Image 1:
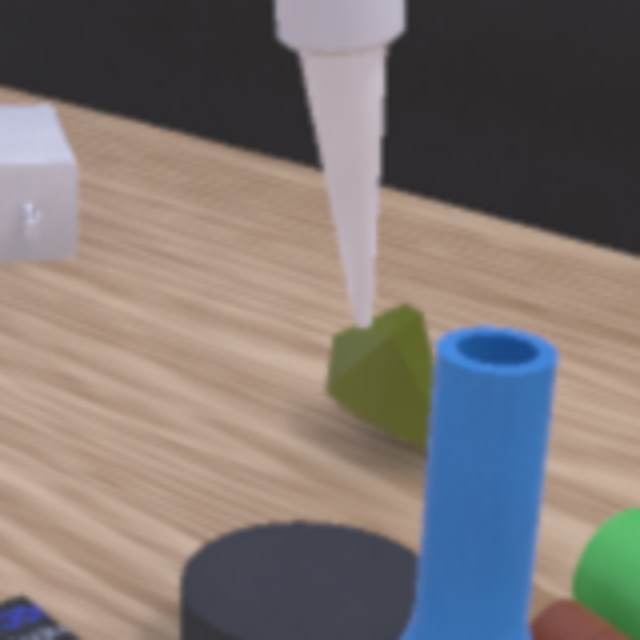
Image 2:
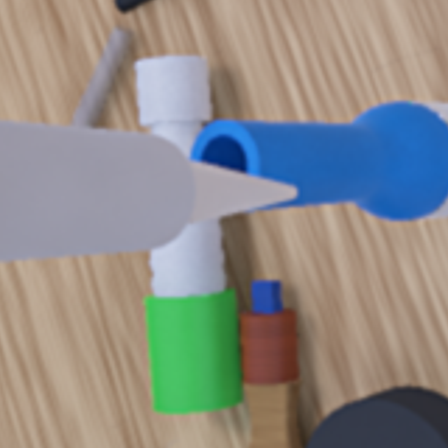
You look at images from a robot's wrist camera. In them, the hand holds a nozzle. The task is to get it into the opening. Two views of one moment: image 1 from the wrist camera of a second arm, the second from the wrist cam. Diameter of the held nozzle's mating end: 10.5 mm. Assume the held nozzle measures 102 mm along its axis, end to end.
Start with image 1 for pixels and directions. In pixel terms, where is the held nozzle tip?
(363, 323)
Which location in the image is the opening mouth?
(497, 349)
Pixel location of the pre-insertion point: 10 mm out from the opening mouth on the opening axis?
(504, 279)
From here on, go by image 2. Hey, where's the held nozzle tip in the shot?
(291, 192)
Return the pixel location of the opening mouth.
(223, 166)
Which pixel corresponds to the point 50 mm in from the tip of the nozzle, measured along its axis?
(96, 191)
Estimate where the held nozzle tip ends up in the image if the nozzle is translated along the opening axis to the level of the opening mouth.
(309, 191)
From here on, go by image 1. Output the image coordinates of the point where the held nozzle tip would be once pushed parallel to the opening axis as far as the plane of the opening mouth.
(361, 359)
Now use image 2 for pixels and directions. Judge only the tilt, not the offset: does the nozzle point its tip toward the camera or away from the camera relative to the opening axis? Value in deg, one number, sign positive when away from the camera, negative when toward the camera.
10
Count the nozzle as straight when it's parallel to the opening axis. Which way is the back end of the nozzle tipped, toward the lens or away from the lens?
Toward the lens
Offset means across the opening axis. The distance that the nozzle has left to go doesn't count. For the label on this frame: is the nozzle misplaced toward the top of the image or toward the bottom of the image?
Bottom
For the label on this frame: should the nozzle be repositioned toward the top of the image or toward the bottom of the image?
Top
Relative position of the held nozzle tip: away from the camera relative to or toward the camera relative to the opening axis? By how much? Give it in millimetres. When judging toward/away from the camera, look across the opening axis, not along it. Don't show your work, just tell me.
toward, 18.5 mm
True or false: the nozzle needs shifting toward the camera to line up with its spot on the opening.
False
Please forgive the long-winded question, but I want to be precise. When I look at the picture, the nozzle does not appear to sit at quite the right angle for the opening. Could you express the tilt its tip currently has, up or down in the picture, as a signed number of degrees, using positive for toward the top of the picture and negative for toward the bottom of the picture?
-2°
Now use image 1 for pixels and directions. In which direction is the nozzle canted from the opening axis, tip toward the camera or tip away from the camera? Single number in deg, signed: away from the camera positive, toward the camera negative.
8
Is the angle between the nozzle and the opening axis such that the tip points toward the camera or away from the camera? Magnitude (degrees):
away, 8 deg
